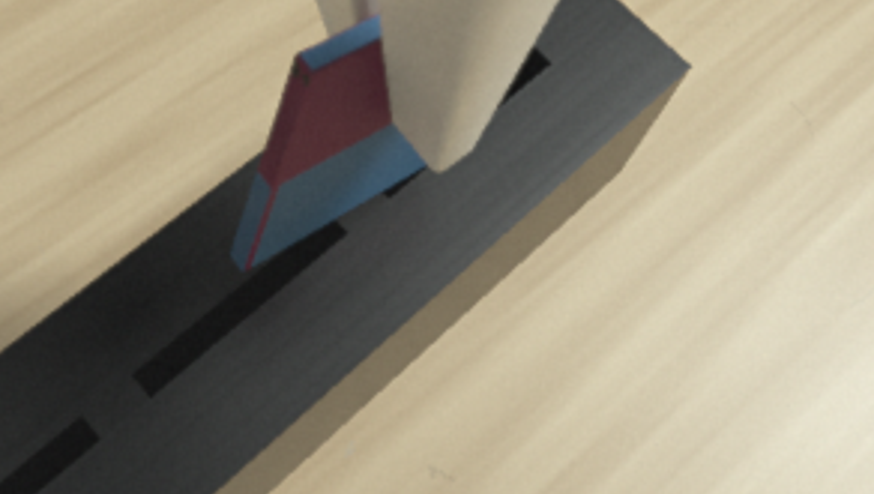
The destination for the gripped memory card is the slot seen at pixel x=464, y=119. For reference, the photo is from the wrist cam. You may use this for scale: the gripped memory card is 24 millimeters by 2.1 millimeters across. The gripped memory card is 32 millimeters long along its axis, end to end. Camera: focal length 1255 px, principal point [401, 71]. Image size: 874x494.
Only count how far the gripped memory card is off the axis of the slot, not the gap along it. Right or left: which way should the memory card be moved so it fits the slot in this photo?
right

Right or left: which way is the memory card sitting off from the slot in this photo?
left

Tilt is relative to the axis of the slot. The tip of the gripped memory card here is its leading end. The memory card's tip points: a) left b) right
a

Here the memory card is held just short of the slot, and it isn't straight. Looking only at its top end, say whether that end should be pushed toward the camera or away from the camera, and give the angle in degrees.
Toward the camera, 10°

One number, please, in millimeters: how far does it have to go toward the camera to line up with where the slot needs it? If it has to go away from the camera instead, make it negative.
-16 mm

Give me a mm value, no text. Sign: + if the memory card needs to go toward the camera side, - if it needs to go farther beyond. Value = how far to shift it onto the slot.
-16

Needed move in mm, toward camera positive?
-16 mm

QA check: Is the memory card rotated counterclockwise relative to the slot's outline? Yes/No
No

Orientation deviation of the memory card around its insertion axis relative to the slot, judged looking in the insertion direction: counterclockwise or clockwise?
clockwise
